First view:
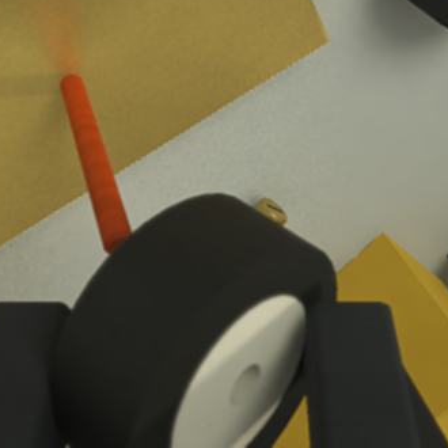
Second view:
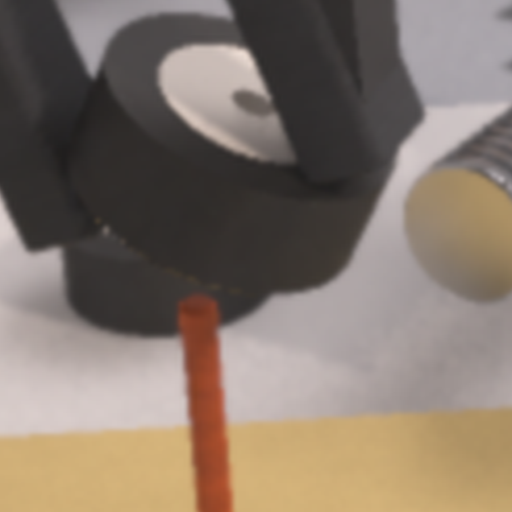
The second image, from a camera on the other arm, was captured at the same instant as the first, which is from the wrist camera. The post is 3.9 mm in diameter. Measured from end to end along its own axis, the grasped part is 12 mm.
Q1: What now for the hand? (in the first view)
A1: Tilt the grasped part's back end 25° left, pivoting on its leading end. Move the grasped part 2.4 mm left and 0.6 mm towards the camera. Then slide it straight on.
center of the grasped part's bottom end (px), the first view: [164, 315]
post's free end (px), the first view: [119, 246]
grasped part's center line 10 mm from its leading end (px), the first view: [228, 370]
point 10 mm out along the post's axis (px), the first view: [138, 310]
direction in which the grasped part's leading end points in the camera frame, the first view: [-0.72, -0.30, 0.62]
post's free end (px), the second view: [197, 301]
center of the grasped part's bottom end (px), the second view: [209, 202]
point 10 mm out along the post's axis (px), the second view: [189, 212]
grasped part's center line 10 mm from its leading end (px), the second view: [245, 122]
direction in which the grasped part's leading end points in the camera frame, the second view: [-0.37, 0.76, 0.54]
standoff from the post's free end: 11.5 mm
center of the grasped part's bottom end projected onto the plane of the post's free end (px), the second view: [218, 306]
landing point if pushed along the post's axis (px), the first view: [139, 242]
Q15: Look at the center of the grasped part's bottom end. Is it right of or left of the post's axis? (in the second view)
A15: right
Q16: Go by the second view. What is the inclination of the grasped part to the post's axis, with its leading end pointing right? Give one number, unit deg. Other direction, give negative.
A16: -23
